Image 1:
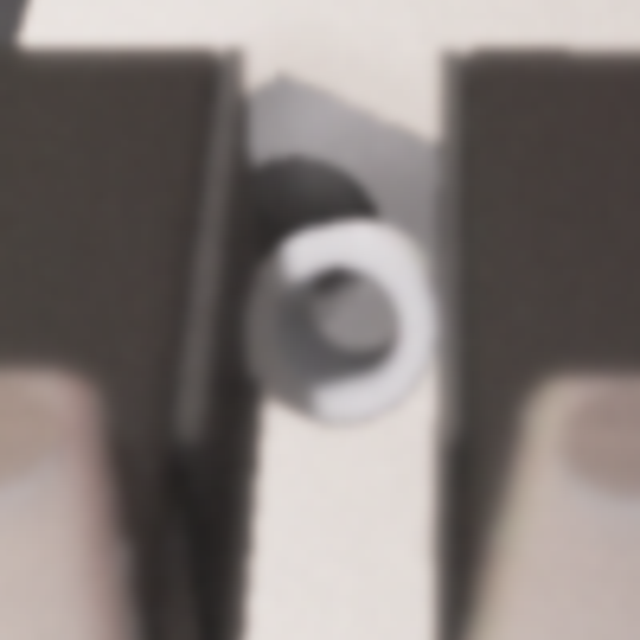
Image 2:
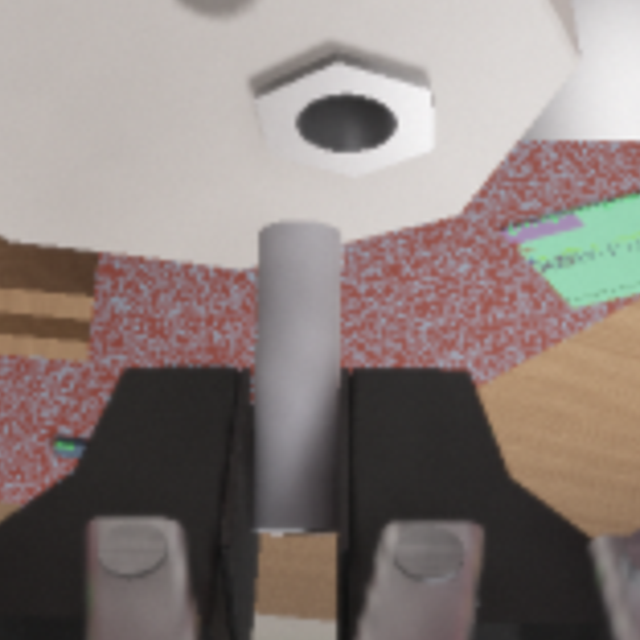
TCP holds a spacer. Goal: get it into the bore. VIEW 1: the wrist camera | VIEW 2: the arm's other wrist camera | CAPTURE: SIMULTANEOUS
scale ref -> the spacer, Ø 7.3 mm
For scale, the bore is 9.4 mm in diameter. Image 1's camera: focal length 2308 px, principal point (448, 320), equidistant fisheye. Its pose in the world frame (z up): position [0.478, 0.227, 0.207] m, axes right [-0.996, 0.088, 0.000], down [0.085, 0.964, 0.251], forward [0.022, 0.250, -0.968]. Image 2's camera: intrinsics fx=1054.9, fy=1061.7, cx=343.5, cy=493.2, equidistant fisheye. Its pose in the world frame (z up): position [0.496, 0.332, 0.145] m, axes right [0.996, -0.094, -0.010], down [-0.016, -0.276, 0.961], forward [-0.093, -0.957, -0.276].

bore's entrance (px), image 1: (295, 242)
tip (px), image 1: (361, 300)
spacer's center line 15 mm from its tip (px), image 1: (349, 314)
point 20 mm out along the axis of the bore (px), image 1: (267, 340)
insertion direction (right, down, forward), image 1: [0.00, -0.25, 0.97]
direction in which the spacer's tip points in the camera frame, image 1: [0.00, -0.05, 1.00]
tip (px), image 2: (300, 234)
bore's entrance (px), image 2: (346, 124)
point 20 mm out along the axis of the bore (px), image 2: (344, 319)
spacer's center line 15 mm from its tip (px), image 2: (296, 404)
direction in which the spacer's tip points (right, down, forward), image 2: [0.01, -1.00, 0.08]
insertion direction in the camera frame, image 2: [0.01, -0.96, 0.28]
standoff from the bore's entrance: 11.9 mm
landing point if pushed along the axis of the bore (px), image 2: (304, 123)
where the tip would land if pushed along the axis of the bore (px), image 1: (370, 245)
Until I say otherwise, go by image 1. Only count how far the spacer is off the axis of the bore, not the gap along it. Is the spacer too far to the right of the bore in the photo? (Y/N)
Y
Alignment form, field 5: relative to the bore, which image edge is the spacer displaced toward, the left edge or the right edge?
Right edge
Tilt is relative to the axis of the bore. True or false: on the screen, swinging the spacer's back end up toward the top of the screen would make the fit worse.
True
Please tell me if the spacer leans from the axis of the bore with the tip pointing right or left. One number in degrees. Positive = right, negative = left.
0
